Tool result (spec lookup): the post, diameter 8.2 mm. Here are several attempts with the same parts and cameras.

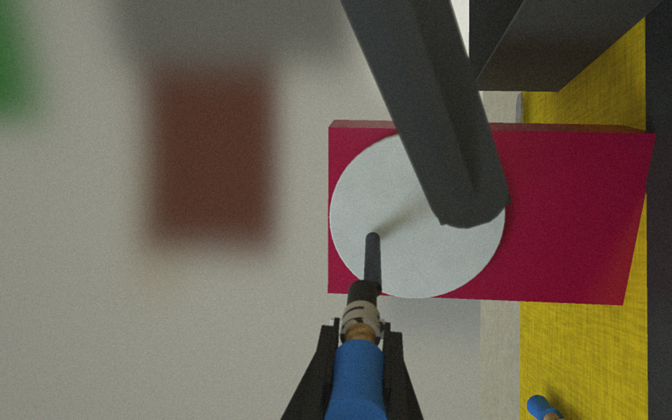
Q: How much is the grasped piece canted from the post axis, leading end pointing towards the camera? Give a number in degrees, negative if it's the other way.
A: 0
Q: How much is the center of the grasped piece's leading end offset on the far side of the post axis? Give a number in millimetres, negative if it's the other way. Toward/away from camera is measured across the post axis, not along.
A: 0
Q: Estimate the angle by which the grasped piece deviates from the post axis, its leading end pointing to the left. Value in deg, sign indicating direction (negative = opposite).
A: 0
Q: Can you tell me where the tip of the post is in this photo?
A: [372, 291]
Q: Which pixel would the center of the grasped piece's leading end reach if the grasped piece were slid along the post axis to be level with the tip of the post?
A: [362, 290]
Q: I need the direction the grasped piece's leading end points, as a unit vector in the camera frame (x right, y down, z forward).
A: [0.07, -0.29, 0.96]

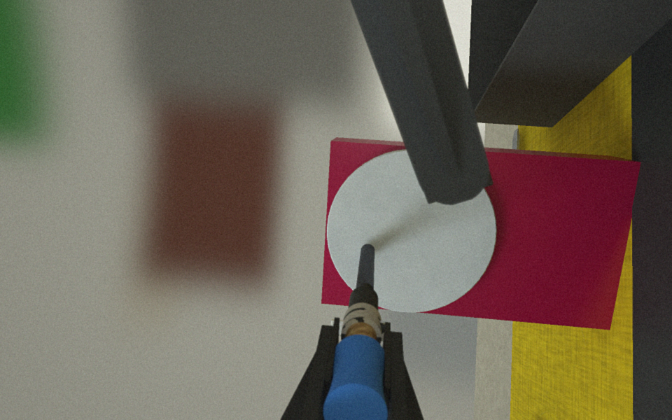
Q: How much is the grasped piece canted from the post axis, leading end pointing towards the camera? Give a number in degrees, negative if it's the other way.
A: 0
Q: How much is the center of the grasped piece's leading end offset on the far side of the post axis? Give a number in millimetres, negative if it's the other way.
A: 0
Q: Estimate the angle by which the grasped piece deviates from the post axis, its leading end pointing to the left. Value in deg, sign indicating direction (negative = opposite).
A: 0
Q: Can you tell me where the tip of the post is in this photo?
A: [364, 292]
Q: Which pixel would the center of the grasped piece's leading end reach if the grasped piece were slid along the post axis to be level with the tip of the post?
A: [364, 292]
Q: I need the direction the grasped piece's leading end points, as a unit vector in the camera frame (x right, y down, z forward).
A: [0.08, -0.20, 0.98]

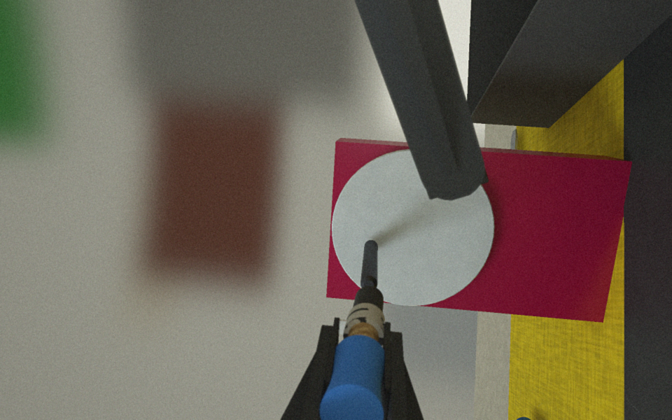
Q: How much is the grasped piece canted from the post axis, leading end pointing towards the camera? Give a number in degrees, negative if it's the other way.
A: 0
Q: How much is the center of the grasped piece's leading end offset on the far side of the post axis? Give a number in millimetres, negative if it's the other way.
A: -1
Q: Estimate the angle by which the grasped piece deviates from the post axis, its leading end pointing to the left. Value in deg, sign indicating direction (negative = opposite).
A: -2
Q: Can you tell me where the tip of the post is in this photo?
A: [368, 285]
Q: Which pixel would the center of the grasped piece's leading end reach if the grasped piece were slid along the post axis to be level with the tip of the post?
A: [370, 282]
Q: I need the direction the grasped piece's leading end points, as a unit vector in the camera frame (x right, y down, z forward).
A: [0.12, -0.21, 0.97]
